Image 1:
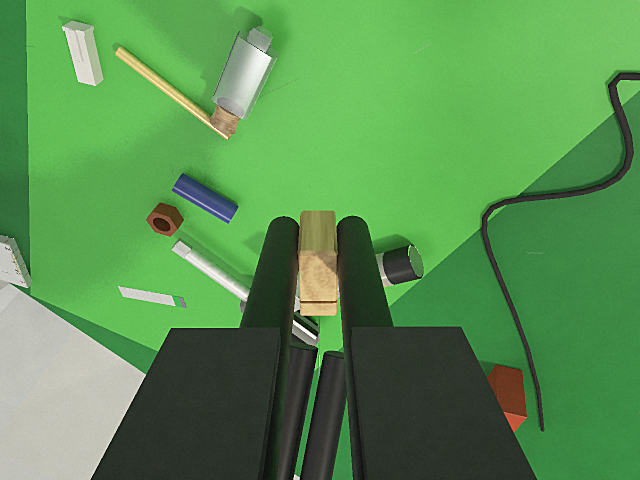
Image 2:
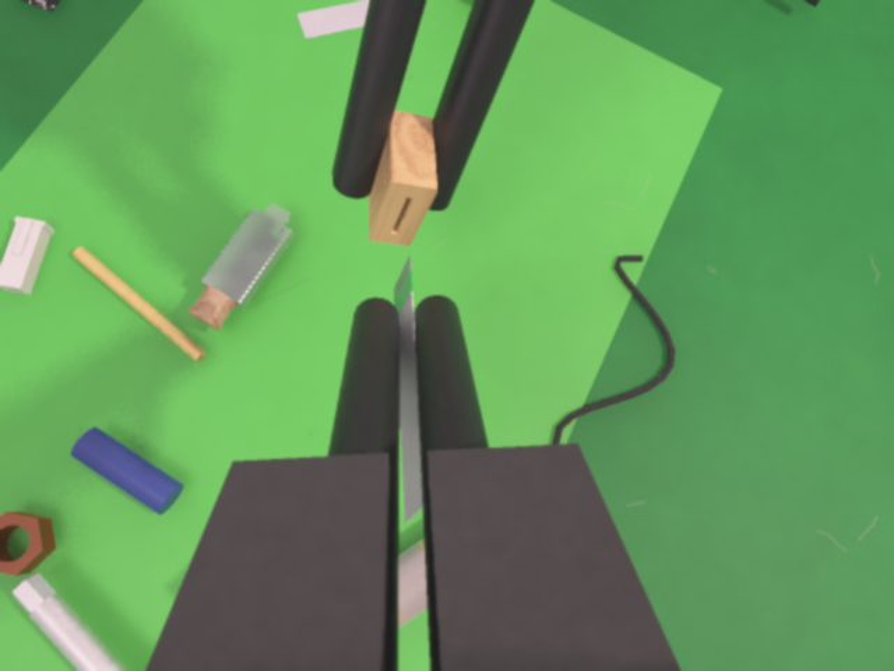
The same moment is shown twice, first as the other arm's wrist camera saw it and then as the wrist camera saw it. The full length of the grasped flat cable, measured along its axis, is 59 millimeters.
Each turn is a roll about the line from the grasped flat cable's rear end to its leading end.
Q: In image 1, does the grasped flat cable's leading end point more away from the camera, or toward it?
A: toward
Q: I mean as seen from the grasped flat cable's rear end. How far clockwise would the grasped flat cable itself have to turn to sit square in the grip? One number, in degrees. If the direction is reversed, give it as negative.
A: -18
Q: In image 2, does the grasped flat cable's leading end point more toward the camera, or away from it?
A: away
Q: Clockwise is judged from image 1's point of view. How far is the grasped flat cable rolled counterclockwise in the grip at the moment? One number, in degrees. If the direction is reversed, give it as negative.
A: 18
